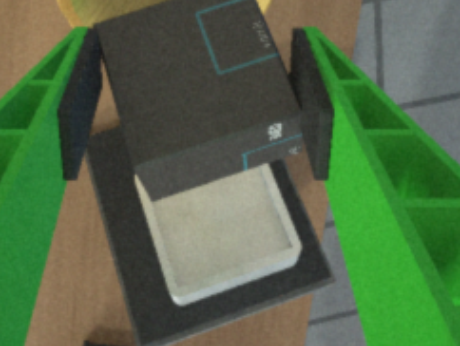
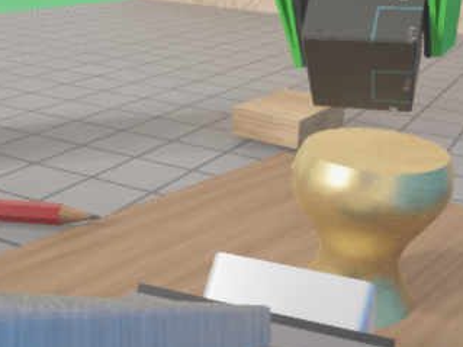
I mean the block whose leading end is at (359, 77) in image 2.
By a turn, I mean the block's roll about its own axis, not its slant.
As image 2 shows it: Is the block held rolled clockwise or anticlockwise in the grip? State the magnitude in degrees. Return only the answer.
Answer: 18 degrees clockwise
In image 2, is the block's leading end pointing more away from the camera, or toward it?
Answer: toward
